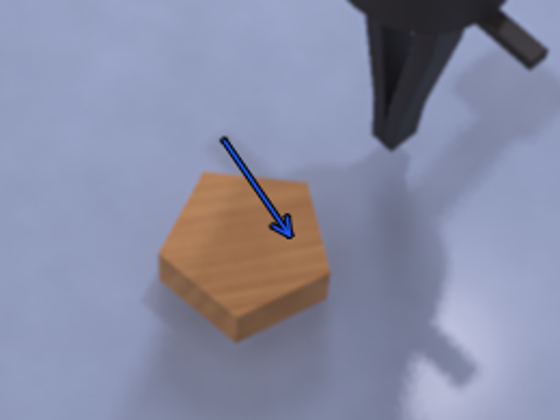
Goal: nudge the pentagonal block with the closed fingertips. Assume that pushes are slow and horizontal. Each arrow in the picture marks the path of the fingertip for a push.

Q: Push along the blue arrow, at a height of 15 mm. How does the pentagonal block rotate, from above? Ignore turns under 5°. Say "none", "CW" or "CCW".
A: CW

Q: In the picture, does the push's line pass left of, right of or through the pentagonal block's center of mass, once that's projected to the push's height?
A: Right of it

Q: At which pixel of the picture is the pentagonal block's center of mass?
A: [246, 252]

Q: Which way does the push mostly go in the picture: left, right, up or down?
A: down

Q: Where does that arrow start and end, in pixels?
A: From [224, 140] to [289, 235]
